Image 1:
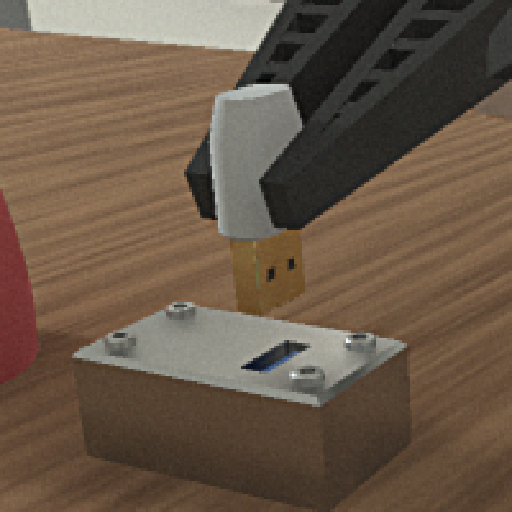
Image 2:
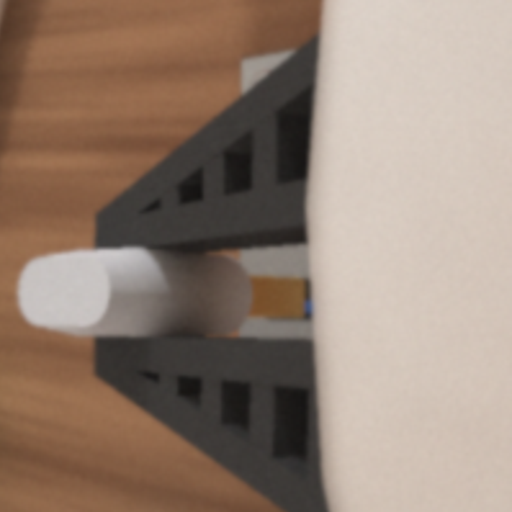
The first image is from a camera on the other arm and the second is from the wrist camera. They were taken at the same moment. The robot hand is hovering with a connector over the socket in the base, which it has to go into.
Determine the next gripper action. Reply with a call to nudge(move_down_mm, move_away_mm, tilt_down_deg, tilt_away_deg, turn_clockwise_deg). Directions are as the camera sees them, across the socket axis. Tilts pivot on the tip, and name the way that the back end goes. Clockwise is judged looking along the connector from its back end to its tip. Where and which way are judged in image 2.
nudge(-0.1, -0.1, 0, 0, 0)
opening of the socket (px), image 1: [276, 356]
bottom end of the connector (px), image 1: [271, 302]
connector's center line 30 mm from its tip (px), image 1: [254, 103]
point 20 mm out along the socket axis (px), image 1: [265, 231]
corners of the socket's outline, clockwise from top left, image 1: [238, 367], [285, 340], [312, 345], [266, 373]
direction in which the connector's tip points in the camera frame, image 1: [0.01, 0.91, 0.41]
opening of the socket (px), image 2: [307, 298]
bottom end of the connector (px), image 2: [262, 298]
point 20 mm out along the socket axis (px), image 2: [200, 295]
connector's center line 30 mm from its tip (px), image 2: [74, 291]
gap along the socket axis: 8.9 mm
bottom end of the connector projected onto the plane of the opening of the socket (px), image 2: [307, 299]
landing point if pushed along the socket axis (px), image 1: [276, 356]
